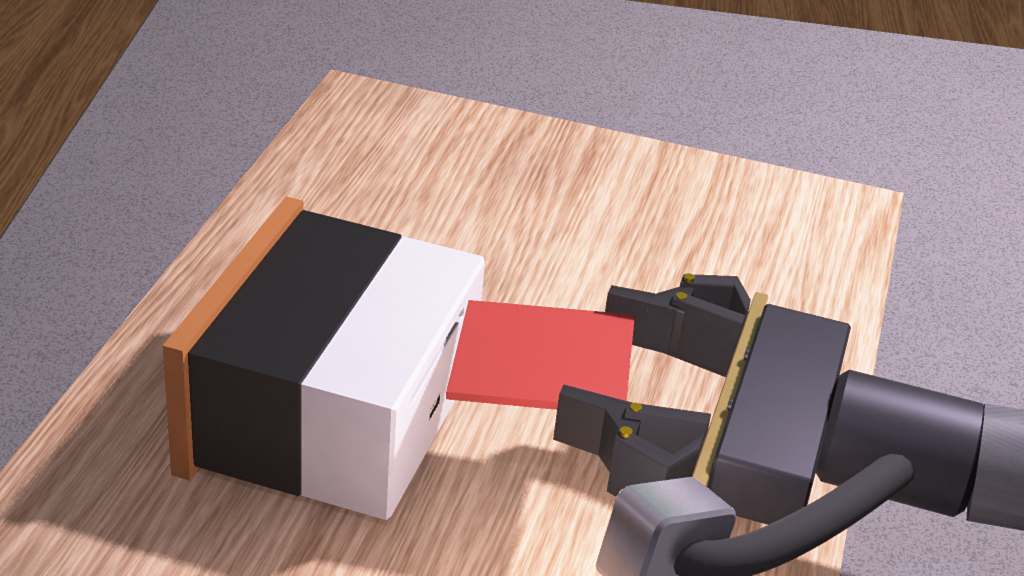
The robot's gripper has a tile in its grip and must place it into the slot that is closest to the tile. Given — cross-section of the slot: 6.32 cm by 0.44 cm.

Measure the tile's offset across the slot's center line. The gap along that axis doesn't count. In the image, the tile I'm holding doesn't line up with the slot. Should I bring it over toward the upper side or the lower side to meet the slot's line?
lower
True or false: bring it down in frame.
True
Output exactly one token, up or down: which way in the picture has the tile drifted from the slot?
up
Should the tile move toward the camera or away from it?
away
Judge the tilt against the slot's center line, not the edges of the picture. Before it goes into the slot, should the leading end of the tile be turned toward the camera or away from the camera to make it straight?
away
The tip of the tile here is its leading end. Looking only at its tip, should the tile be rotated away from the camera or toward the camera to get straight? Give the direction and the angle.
Away from the camera, 6°
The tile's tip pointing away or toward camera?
toward
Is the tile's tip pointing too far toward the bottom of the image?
Yes
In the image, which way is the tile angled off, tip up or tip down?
Tip down
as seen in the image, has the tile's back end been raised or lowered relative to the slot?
it's been raised.
